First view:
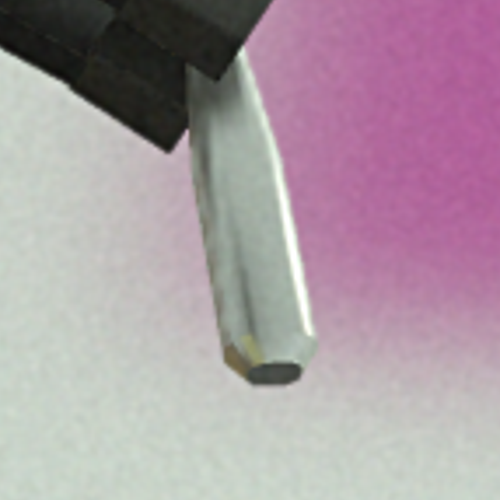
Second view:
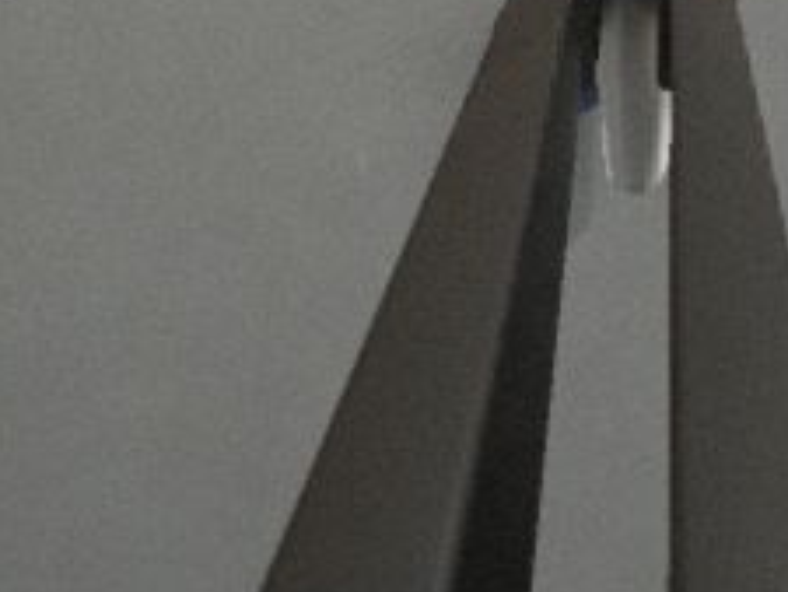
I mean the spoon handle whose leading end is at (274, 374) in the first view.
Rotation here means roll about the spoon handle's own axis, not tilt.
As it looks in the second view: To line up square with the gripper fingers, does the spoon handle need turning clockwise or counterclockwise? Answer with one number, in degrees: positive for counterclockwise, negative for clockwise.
17
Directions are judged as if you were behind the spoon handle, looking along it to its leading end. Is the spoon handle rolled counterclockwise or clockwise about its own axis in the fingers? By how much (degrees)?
17° clockwise
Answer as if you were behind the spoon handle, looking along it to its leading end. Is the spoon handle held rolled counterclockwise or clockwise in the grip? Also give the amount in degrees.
17° clockwise
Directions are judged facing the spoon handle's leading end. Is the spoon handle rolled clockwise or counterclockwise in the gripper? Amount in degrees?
17° counterclockwise
